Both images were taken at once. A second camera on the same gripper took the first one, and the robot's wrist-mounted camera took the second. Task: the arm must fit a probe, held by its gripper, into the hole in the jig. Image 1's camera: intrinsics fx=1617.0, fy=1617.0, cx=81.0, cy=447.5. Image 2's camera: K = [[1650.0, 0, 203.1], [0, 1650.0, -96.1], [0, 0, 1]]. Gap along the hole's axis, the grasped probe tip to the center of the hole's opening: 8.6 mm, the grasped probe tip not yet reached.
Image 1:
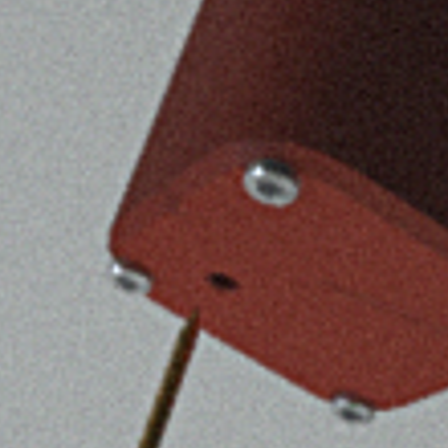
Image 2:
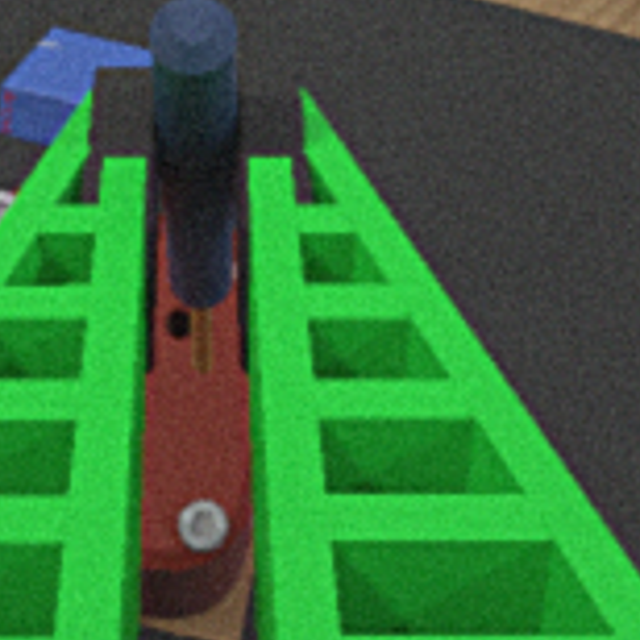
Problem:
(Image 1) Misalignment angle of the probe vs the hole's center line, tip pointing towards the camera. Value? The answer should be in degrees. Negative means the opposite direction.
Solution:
2
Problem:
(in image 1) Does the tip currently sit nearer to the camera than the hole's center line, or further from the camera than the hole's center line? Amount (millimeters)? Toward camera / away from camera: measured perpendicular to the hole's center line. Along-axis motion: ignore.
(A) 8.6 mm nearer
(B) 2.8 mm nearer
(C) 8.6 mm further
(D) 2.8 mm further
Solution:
A
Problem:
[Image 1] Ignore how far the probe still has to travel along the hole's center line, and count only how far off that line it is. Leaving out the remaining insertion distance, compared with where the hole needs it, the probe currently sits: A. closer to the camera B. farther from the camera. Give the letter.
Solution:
A
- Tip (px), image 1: (198, 307)
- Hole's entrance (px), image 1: (222, 283)
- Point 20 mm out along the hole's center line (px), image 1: (167, 433)
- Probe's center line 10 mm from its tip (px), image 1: (169, 387)
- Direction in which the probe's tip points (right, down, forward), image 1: [0.33, -0.88, 0.35]
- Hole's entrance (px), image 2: (180, 322)
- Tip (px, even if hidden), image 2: (203, 372)
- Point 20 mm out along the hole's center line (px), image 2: (178, 273)
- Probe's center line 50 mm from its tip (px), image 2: (199, 218)
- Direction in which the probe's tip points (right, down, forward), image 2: [0.01, 0.52, 0.85]
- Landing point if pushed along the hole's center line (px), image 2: (203, 390)
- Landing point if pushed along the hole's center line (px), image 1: (222, 242)
